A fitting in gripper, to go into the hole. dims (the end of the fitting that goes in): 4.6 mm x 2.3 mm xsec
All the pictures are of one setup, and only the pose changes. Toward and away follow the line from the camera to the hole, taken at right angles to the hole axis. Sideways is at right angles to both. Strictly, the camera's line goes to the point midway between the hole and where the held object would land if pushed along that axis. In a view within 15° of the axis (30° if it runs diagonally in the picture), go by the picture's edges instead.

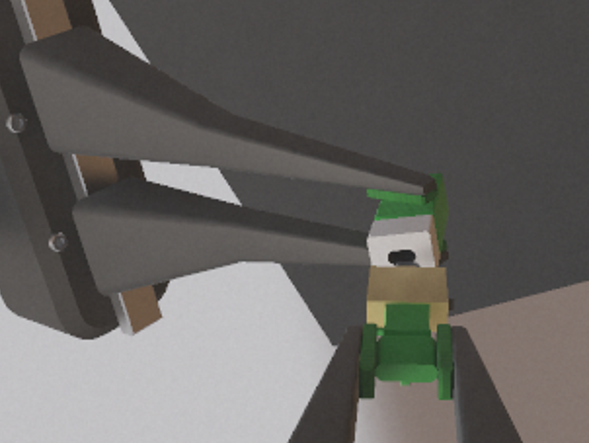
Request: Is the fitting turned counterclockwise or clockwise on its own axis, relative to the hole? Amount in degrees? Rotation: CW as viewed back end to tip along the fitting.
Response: 11° clockwise

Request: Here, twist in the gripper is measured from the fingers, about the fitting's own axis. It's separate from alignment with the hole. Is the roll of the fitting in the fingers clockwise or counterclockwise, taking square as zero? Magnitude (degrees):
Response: 1° clockwise
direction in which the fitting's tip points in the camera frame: [0.01, -0.33, 0.94]

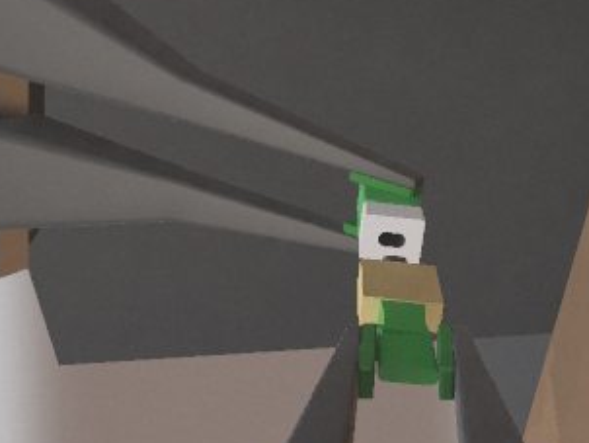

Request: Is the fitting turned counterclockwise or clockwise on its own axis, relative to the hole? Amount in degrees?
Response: 0°

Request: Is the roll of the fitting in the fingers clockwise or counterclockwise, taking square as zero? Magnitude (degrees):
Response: 7° clockwise
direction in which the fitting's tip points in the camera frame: [-0.06, -0.36, 0.93]

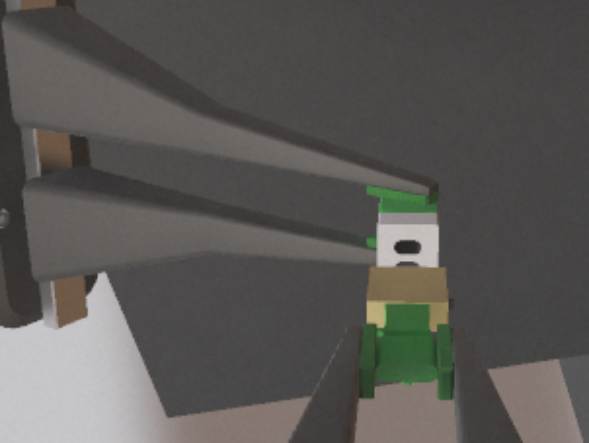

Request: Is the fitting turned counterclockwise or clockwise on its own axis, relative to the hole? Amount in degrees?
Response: 0°

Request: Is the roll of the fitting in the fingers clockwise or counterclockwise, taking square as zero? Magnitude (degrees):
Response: 0°
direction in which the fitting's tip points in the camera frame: [0.01, -0.33, 0.94]

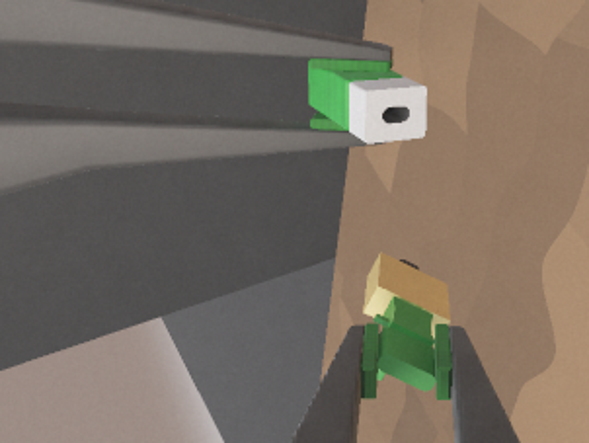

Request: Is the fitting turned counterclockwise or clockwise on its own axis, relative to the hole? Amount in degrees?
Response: 27° clockwise

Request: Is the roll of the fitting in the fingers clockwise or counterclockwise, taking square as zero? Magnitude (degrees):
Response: 27° clockwise
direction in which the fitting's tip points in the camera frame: [0.01, -0.33, 0.94]

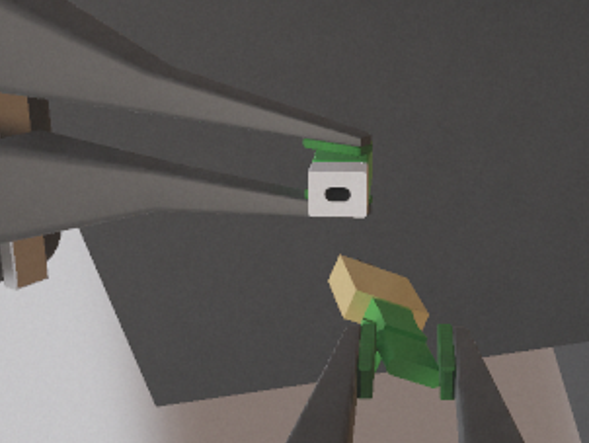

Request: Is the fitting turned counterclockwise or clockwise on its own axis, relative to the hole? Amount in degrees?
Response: 24° clockwise

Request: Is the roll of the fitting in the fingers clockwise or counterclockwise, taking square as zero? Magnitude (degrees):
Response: 24° clockwise
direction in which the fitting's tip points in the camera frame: [-0.22, -0.34, 0.92]

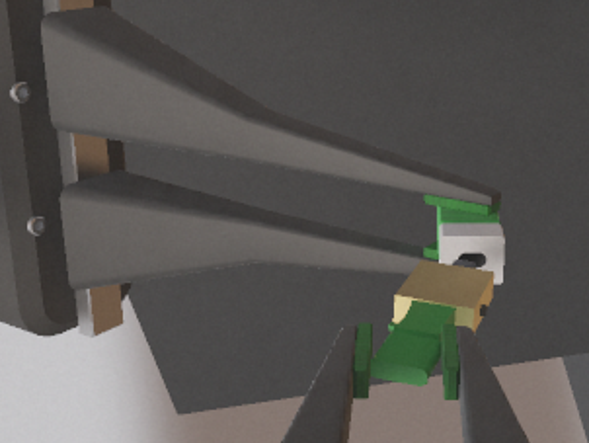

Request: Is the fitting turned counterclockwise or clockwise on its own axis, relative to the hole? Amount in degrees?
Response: 3° clockwise

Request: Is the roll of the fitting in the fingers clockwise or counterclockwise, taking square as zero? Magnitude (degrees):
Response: 3° clockwise
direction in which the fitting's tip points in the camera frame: [0.28, -0.34, 0.90]

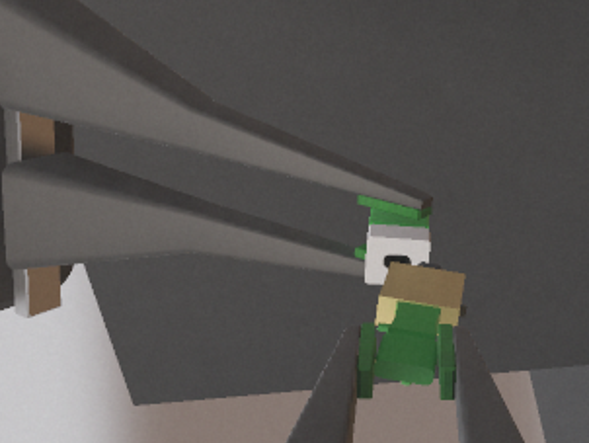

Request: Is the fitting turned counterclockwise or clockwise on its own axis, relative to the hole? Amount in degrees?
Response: 3° clockwise

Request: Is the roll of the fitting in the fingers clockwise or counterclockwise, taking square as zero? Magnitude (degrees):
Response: 7° clockwise
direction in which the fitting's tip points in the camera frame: [0.11, -0.33, 0.94]

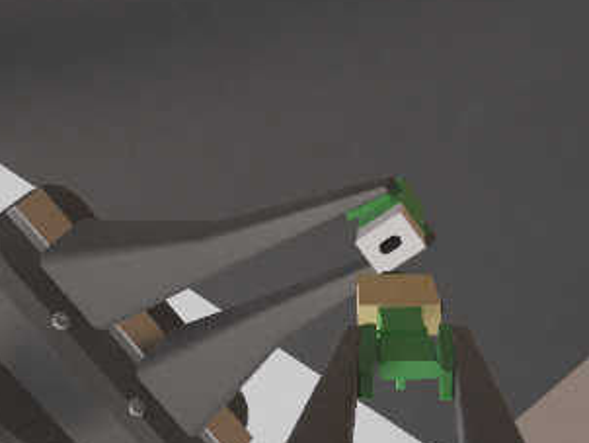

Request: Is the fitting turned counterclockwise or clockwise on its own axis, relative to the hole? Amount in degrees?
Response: 36° clockwise

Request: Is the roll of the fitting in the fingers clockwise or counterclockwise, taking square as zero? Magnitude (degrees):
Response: 0°
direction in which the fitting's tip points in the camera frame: [-0.07, -0.28, 0.96]
